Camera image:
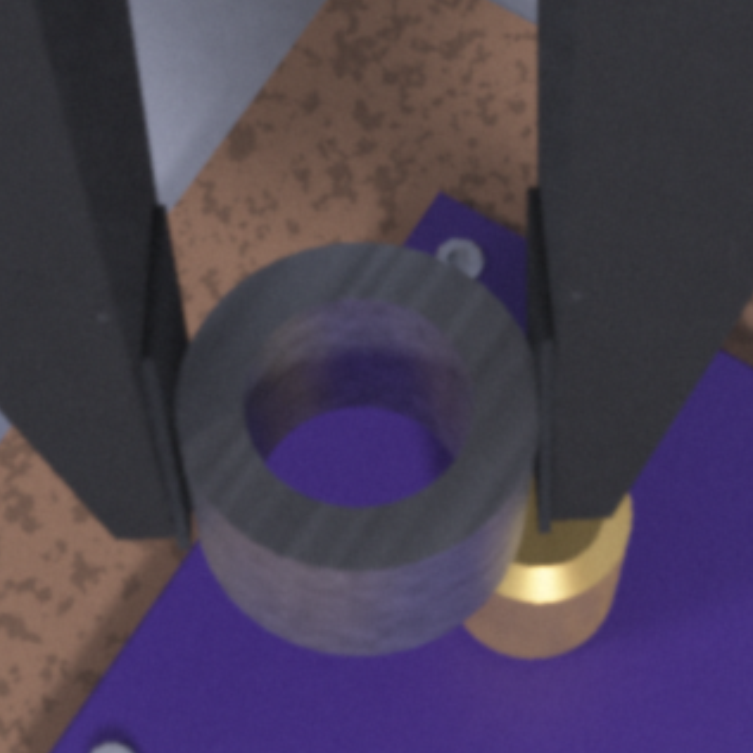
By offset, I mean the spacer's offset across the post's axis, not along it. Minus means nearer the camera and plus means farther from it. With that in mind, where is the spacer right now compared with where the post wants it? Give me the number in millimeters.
-0.9 mm

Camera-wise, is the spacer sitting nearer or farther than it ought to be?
nearer

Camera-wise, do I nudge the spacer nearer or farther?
farther

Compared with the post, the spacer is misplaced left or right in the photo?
Left

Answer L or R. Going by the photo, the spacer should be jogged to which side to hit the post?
R

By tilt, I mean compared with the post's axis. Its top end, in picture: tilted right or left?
right

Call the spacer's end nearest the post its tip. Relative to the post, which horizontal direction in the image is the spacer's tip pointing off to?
Left

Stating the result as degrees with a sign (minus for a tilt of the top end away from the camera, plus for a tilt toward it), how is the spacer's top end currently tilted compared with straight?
-5°

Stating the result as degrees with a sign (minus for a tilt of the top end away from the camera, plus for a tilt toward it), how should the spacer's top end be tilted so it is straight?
+5°
